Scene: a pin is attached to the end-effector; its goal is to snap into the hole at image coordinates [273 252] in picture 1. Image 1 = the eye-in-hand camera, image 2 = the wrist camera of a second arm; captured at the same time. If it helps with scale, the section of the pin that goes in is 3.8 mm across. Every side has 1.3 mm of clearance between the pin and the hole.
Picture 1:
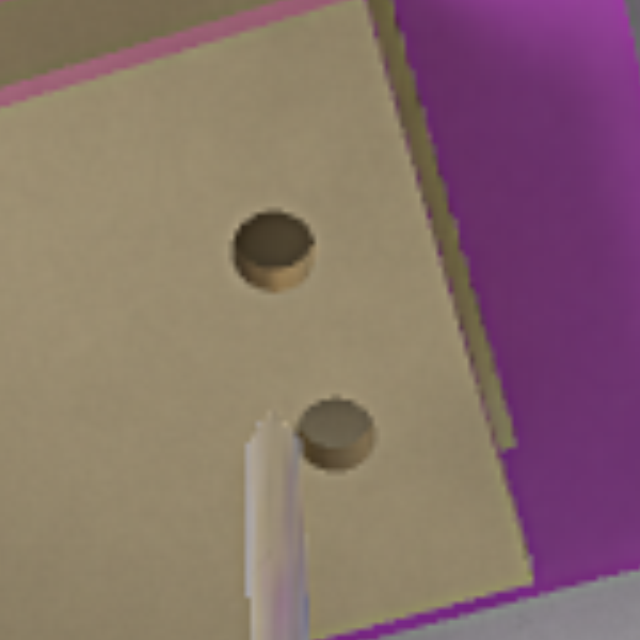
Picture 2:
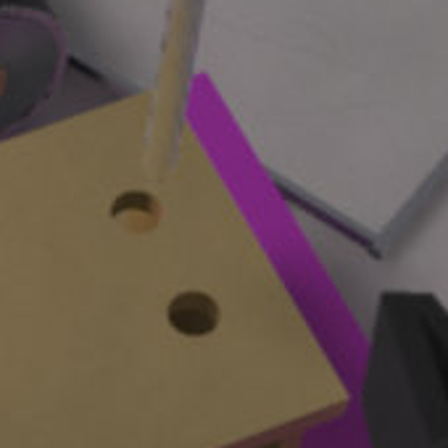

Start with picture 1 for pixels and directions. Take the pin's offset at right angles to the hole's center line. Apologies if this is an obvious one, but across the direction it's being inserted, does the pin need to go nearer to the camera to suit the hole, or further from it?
nearer
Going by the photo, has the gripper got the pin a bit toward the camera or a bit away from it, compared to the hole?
A bit away from the camera, 6.3 mm.
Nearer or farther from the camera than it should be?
farther
